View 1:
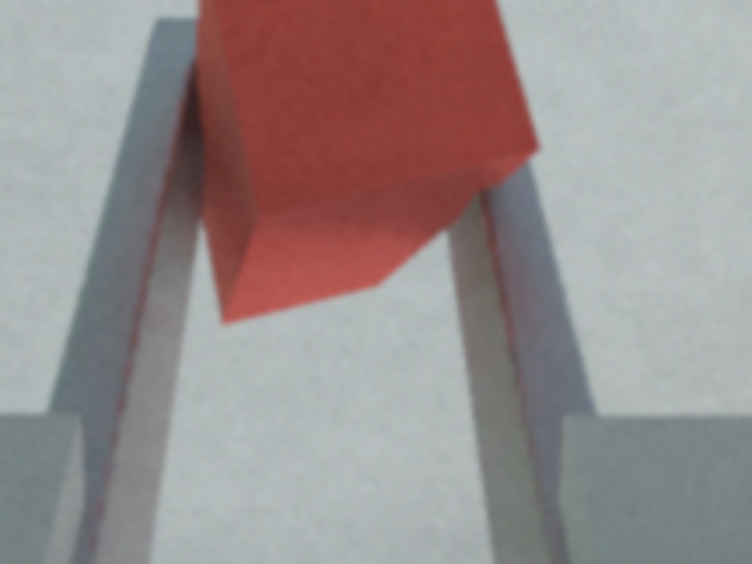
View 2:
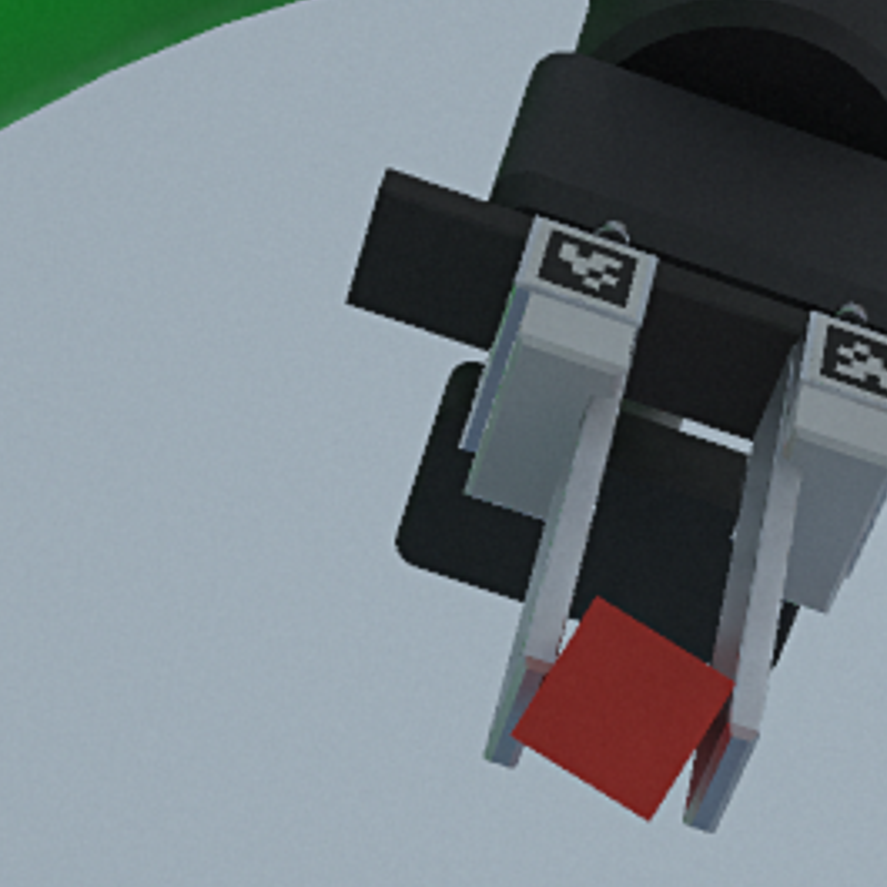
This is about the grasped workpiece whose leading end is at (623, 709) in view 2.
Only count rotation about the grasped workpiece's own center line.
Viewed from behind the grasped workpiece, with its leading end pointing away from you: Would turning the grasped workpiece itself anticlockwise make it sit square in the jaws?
No
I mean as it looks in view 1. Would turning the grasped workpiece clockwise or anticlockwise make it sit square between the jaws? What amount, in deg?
Clockwise, 14°
